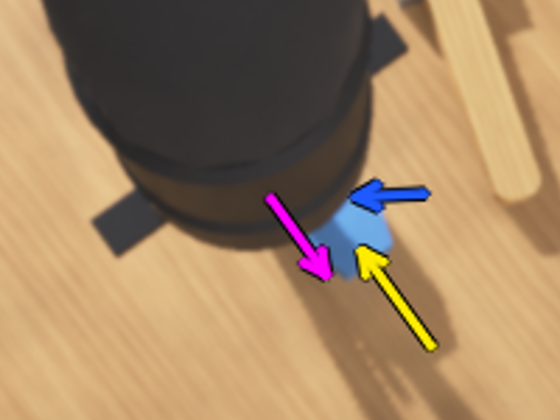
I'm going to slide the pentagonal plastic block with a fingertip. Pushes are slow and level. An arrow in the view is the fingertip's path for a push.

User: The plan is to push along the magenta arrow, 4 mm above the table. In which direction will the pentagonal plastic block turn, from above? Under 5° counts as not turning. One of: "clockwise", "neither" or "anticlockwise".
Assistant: anticlockwise
